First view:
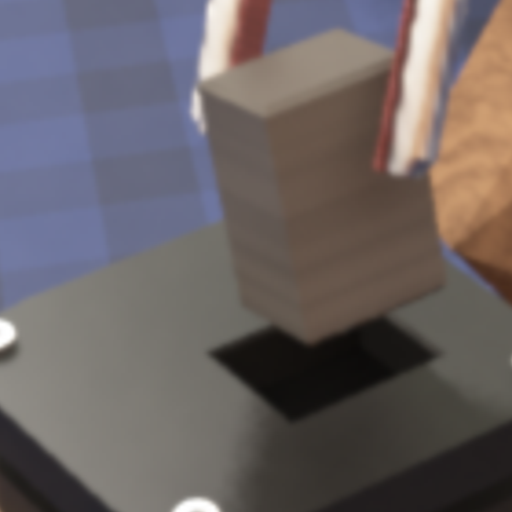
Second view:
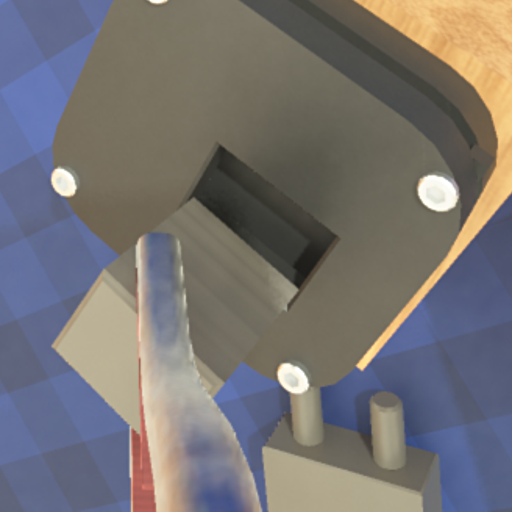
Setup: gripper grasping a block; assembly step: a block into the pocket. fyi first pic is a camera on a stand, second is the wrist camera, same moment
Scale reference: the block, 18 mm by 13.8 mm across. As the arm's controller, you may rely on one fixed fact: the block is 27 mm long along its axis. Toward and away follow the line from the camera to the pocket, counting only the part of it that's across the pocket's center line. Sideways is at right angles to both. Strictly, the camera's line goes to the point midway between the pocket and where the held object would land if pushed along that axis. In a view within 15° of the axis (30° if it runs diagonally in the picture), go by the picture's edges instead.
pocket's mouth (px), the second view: [252, 227]
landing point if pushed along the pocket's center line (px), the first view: [348, 363]
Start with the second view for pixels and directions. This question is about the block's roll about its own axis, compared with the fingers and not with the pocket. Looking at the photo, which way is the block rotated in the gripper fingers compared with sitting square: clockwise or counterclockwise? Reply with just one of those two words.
clockwise
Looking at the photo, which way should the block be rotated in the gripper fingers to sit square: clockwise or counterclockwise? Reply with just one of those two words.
counterclockwise
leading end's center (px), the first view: [345, 301]
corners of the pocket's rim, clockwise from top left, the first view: [212, 353], [357, 290], [439, 353], [292, 419]
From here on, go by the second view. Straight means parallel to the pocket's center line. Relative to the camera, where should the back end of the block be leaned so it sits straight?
Away from the camera
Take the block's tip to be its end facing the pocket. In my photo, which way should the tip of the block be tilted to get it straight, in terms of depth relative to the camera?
Toward the camera
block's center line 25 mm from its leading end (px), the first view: [305, 81]
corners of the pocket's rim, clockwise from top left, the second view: [217, 146], [335, 238], [285, 307], [177, 217]
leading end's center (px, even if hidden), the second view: [221, 274]
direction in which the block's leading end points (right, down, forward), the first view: [0.14, 0.80, 0.58]
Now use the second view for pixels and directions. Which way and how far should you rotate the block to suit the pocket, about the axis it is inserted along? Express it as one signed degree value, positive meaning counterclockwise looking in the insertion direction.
+2°
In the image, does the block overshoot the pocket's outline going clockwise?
Yes.
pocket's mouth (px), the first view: [326, 353]
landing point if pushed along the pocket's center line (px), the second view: [247, 244]
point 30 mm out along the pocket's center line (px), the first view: [313, 112]
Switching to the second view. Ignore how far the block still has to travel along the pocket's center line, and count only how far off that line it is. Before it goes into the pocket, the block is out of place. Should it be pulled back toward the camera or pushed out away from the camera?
Pulled back
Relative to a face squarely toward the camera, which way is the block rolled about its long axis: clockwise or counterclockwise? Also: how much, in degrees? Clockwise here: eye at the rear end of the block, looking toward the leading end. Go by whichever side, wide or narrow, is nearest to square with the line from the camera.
counterclockwise, 6°
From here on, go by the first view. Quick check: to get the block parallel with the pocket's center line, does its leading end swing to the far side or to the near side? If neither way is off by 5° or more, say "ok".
far side
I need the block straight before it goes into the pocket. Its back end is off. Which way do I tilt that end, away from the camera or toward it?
Toward the camera.
